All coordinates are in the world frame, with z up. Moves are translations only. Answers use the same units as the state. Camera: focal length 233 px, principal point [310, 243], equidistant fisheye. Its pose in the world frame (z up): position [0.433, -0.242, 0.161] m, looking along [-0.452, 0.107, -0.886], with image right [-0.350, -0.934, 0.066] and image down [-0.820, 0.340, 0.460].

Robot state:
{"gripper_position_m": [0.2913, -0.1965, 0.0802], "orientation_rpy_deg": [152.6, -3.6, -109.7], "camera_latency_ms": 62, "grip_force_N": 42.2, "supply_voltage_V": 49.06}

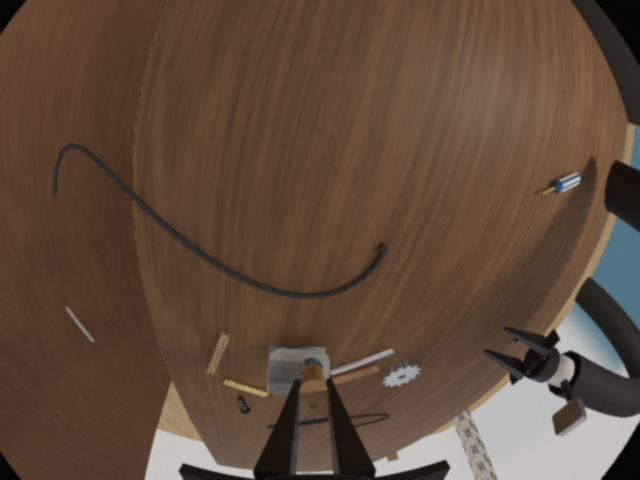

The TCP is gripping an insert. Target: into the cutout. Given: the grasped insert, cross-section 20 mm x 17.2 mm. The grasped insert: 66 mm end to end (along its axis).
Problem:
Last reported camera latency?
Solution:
62 ms
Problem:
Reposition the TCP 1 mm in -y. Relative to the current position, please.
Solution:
[0.0000, -0.0010, 0.0000]
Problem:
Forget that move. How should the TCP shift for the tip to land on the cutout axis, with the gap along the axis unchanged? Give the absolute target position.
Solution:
[0.2935, -0.1966, 0.0779]
